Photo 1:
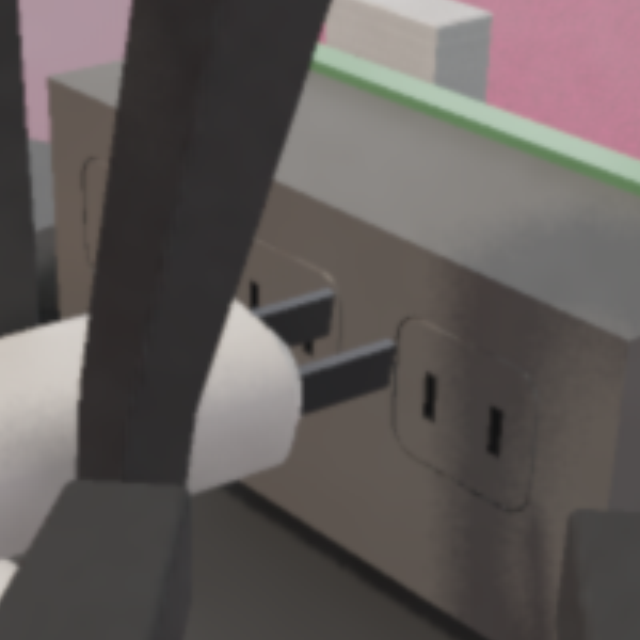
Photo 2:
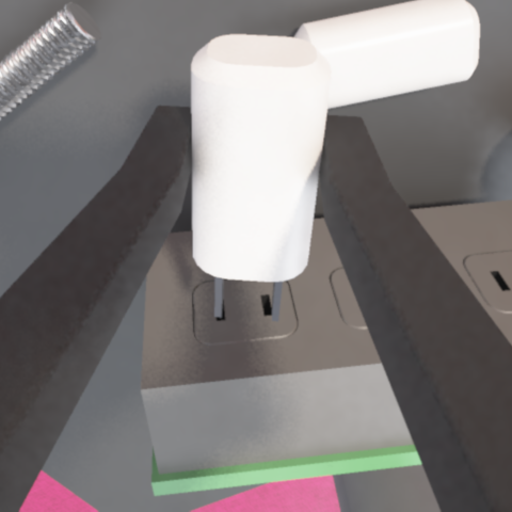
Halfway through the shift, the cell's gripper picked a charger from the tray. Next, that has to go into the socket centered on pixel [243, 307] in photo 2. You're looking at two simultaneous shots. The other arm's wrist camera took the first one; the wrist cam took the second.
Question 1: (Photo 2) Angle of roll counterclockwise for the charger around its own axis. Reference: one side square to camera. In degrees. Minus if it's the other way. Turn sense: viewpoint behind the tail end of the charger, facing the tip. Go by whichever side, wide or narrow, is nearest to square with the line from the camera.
0.0
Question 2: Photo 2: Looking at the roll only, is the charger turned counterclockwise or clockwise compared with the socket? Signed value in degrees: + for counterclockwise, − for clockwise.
-9.0
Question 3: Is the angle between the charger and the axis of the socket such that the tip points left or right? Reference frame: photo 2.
Left
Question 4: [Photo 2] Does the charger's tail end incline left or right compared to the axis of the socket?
Right
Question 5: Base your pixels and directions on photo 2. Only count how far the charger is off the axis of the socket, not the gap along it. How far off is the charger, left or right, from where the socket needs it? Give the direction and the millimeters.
0.9 mm right
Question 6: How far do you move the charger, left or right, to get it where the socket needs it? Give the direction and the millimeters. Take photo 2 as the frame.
0.9 mm left
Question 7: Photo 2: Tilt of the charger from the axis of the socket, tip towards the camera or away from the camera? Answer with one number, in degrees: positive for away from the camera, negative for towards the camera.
-0.9
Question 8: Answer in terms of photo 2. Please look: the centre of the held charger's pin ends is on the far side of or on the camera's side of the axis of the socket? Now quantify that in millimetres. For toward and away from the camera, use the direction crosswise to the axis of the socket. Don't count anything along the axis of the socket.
Camera's side, 17.5 mm
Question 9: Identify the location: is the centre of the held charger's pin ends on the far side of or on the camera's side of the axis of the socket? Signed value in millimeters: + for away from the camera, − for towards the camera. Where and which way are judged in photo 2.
-17.5
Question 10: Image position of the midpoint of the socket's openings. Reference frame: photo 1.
(461, 414)
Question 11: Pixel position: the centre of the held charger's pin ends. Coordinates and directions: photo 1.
(360, 336)
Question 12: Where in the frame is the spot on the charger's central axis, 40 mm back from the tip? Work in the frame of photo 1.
(81, 423)
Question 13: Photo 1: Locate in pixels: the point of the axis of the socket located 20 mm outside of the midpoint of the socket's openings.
(351, 458)
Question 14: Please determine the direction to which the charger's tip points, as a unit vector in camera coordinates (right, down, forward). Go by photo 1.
[0.82, -0.30, 0.49]
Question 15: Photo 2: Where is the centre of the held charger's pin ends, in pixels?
(247, 309)
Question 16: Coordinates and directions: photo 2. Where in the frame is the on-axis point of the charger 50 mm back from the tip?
(258, 116)
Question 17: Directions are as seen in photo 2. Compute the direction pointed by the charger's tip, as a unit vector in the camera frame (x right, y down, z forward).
[-0.03, 0.86, 0.50]
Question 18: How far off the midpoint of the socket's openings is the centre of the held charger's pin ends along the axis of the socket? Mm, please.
19.5 mm
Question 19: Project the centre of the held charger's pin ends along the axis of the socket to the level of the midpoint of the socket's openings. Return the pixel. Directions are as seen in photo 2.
(249, 364)
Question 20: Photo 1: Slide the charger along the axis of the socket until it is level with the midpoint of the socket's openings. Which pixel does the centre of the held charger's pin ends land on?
(472, 296)
